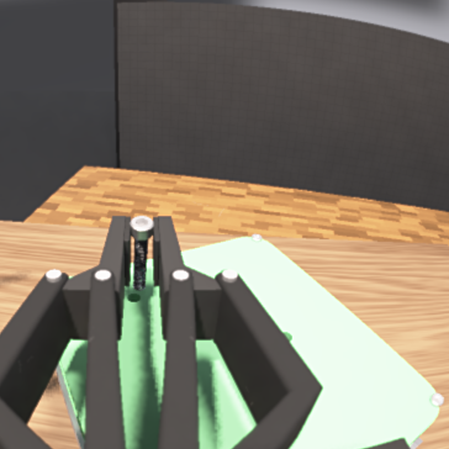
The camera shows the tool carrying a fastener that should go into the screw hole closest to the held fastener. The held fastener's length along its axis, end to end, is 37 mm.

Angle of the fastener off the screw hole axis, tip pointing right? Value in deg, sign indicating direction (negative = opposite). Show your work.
Tip at (139, 286)
30 mm back along its center line: (141, 235)
If it were straight, that would be at (138, 229)
The difference has a component of 2.5 px right
At about 2.45 px/mm, that's 2.5 / 2.45 = 1.0 mm
Its upper end leans asin(1.0 / 30) = 2° that way, so its tip points left
=> -2
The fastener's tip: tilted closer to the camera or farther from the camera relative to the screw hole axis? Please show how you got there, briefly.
If it were straight, the fastener would be seen about 51° from end-on
It's seen about 43° from end-on
Its upper end leans 51 - 43 = 8° closer to the camera, so its tip points farther from the camera
=> Farther
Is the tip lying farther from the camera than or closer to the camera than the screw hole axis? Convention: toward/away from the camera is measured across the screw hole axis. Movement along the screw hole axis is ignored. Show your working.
Tip at (139, 286), screw hole at (133, 297)
Gap along the axis ≈ 3.2 mm
Pushed straight in, it lands at (139, 291)
Its miss has a component of 5.9 px farther from the camera
Scale that way ≈ 1.41 px/mm
Offset = 5.9 / 1.41 = 4.2 mm
=> Farther
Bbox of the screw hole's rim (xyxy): [127, 293, 140, 302]
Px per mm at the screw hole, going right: 2.2
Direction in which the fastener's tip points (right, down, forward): [-0.04, 0.81, 0.59]
